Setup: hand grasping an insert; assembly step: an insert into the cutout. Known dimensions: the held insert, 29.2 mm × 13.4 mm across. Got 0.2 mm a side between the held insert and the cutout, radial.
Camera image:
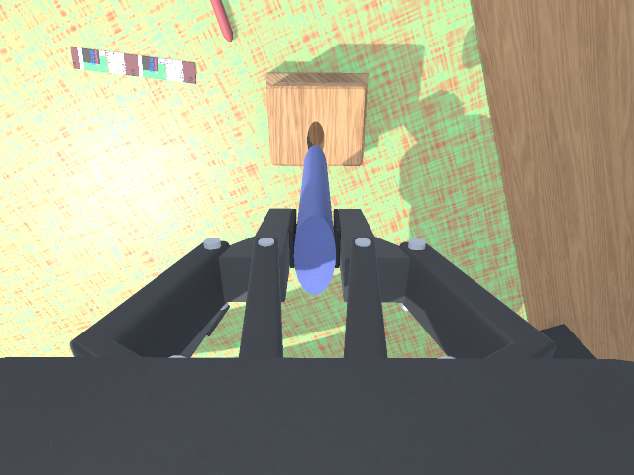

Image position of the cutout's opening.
(315, 140)
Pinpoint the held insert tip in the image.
(315, 171)
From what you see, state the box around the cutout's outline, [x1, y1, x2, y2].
[307, 121, 324, 159]
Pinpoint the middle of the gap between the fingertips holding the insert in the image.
(315, 227)
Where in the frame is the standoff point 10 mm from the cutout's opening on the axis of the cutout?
(315, 143)
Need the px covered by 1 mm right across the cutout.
1.3
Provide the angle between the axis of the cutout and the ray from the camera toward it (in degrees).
11 degrees
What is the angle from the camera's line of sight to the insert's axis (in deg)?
16 degrees
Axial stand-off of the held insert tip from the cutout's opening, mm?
Hard to tell when looking along the axis: roughly 81 to 111 mm. A look from the side would help.
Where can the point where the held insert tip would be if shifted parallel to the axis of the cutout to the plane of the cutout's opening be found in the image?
(315, 140)
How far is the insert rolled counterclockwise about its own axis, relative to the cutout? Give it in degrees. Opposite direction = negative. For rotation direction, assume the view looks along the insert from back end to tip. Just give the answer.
0
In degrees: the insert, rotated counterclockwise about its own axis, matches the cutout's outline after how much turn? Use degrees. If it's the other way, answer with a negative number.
0
